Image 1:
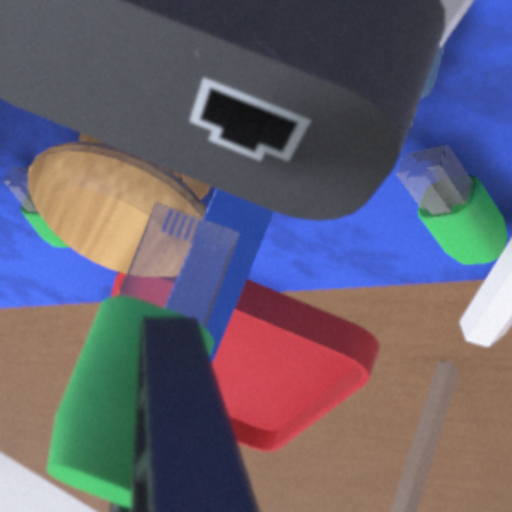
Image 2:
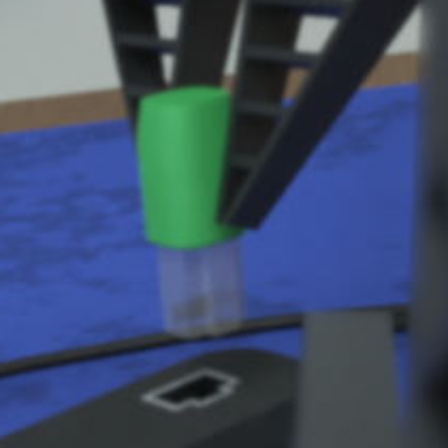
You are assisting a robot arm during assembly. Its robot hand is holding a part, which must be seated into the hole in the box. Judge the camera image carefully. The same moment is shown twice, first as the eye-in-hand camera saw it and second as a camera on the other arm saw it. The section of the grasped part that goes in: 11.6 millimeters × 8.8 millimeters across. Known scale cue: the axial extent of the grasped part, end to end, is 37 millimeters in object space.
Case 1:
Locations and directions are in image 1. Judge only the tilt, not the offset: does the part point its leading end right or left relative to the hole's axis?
Left
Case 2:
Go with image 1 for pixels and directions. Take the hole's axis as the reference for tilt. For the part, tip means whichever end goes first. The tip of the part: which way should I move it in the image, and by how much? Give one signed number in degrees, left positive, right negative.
-3°
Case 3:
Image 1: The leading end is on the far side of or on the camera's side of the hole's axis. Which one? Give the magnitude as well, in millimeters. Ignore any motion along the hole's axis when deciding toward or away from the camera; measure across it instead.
8 mm to the far side
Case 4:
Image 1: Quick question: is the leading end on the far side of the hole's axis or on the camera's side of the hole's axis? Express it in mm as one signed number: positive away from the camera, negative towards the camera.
8
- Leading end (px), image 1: [193, 227]
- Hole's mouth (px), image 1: [247, 120]
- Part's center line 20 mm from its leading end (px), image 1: [143, 360]
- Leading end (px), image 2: [206, 326]
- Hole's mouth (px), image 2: [191, 389]
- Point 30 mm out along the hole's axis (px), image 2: [166, 216]
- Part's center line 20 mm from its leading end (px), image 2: [194, 205]
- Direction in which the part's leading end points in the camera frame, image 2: [0.09, 0.96, 0.28]
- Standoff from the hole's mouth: 13 mm
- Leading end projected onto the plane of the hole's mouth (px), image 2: [216, 401]
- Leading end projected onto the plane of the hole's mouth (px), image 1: [227, 150]
